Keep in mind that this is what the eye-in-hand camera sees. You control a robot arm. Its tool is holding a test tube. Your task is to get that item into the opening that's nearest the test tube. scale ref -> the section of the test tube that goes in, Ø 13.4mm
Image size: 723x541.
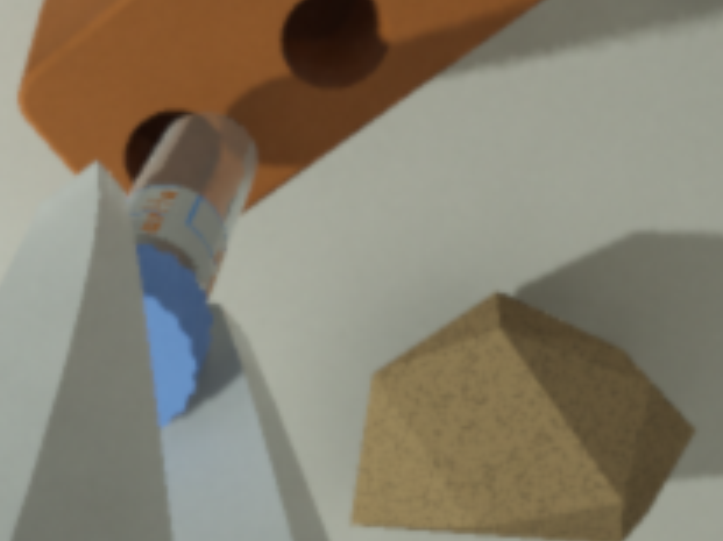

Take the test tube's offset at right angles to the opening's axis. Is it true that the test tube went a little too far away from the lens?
No
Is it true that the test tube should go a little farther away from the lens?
Yes
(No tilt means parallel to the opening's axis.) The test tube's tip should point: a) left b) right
a
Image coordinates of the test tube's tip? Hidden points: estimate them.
(209, 156)
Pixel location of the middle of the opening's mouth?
(175, 157)
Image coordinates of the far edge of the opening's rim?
(182, 204)
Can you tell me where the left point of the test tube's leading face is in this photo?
(166, 159)
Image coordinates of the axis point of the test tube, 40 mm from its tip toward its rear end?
(149, 278)
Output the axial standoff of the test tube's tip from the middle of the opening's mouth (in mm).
5.5 mm
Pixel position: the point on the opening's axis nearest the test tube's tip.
(176, 171)
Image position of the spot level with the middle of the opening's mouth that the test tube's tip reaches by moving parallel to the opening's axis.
(206, 142)
